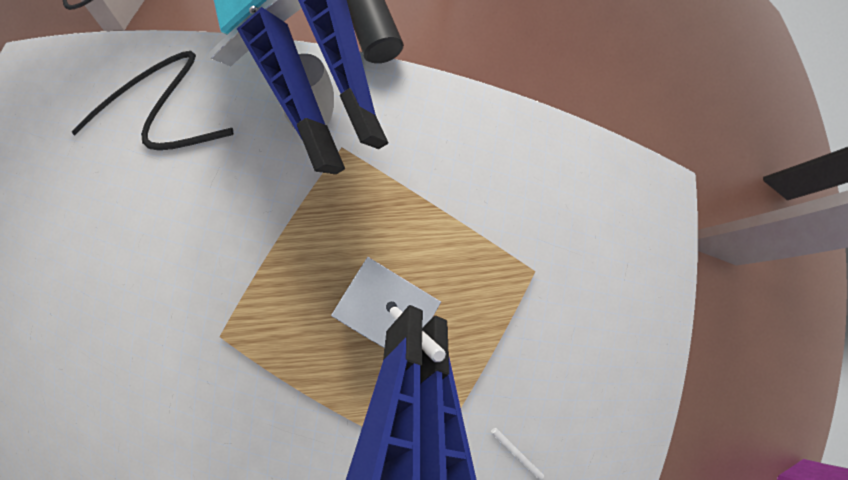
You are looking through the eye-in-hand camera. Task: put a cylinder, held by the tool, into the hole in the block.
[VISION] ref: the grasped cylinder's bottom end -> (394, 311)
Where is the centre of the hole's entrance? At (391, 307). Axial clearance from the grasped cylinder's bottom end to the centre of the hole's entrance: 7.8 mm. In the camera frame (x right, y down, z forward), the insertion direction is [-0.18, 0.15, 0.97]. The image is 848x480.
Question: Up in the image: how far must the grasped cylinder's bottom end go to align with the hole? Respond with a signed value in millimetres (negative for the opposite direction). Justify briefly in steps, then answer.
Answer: Leading end at (394, 311), hole at (391, 307)
Gap along the axis ≈ 7.8 mm
Pushed straight in, it lands at (392, 310)
Its miss has a component of 3.9 px down in the image
Scale that way ≈ 1.92 px/mm
Offset = 3.9 / 1.92 = 2.0 mm
Final answer: 2.0

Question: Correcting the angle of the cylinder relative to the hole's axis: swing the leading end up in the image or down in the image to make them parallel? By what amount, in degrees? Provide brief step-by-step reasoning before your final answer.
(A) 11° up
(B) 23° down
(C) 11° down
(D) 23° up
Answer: Leading end at (394, 311)
50 mm back along its center line: (426, 343)
If it were straight, that would be at (408, 317)
The difference has a component of 26.3 px down in the image
At about 2.72 px/mm, that's 26.3 / 2.72 = 9.7 mm
Its rear end leans asin(9.7 / 50) = 11° that way, so its leading end points up in the image
Final answer: C

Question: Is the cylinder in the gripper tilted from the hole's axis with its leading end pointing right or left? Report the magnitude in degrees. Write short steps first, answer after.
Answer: Leading end at (394, 311)
50 mm back along its center line: (426, 343)
If it were straight, that would be at (408, 317)
The difference has a component of 18.1 px right
At about 2.73 px/mm, that's 18.1 / 2.73 = 6.6 mm
Its rear end leans asin(6.6 / 50) = 8° that way, so its leading end points left
Final answer: Left, 8°

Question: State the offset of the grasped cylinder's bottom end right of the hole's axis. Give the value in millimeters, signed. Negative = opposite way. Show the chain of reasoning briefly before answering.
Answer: Leading end at (394, 311), hole at (391, 307)
Gap along the axis ≈ 7.8 mm
Pushed straight in, it lands at (392, 310)
Its miss has a component of 1.3 px right
Scale that way ≈ 1.92 px/mm
Offset = 1.3 / 1.92 = 0.7 mm
Final answer: 0.7

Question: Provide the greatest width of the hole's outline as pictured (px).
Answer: 12 px

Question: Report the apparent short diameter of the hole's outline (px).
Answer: 11 px

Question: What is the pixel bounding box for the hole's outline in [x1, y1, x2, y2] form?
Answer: [385, 301, 397, 312]

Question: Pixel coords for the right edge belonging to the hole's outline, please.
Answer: (397, 307)

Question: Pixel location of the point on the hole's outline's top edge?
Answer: (391, 301)

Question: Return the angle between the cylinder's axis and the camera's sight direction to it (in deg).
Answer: 19°

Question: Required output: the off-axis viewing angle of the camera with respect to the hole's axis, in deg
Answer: 6°

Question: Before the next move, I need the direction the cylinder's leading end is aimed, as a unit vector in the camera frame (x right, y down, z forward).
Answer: [-0.31, -0.05, 0.95]

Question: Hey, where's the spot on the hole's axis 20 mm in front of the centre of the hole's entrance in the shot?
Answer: (395, 308)
